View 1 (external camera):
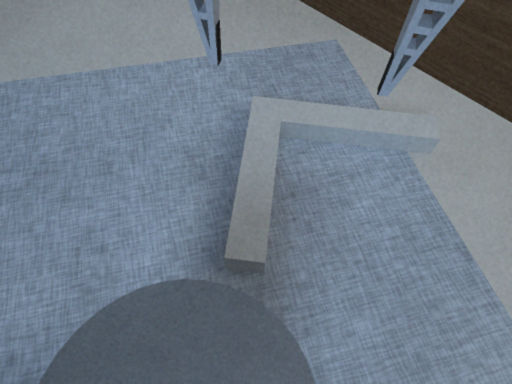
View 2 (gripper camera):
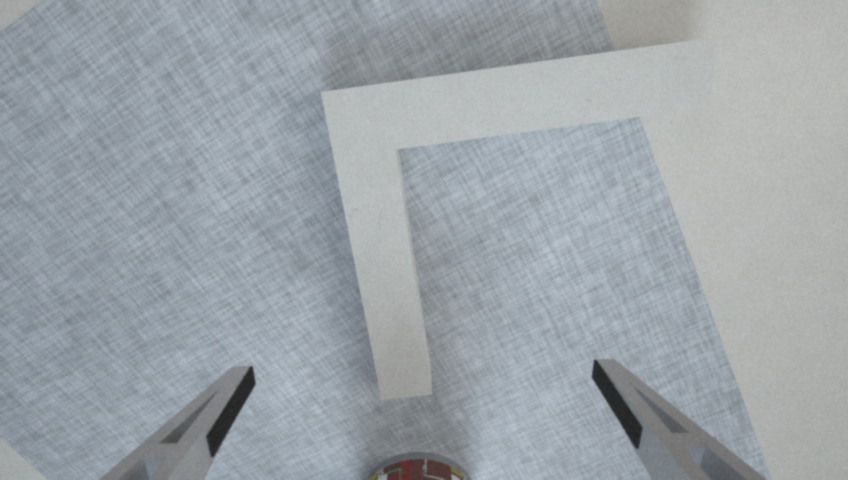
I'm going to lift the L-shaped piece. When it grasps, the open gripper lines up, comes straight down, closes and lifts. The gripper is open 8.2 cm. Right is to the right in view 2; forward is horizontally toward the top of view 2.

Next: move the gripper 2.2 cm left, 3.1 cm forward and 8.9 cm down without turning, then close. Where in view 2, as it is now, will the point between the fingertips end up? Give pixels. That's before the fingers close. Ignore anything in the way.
(369, 178)

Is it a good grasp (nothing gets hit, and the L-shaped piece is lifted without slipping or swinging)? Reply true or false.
true

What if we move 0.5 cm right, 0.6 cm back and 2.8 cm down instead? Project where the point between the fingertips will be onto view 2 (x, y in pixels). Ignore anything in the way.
(437, 332)

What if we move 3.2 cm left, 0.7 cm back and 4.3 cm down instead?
(330, 313)

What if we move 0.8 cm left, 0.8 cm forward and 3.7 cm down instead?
(397, 279)

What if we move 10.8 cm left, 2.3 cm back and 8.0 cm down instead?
(176, 304)

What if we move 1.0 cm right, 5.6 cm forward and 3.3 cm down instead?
(459, 125)

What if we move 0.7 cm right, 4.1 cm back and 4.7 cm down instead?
(441, 386)
